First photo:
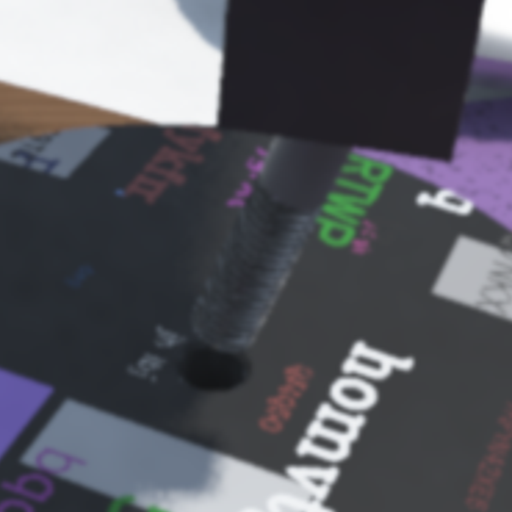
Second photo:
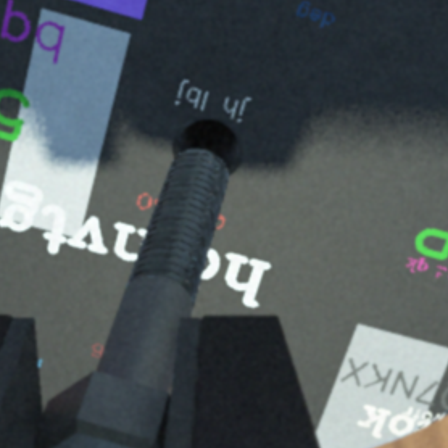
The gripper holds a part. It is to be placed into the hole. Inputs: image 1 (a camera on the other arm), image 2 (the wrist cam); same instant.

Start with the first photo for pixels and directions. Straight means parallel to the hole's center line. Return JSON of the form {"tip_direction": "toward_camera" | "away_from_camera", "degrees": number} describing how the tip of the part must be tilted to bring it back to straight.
{"tip_direction": "toward_camera", "degrees": 8}

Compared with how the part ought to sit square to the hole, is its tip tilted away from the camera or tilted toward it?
Away from the camera

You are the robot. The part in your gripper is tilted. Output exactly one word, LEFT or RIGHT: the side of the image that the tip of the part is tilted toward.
LEFT

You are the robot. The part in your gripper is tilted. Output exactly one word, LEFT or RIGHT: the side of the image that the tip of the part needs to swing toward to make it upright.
RIGHT
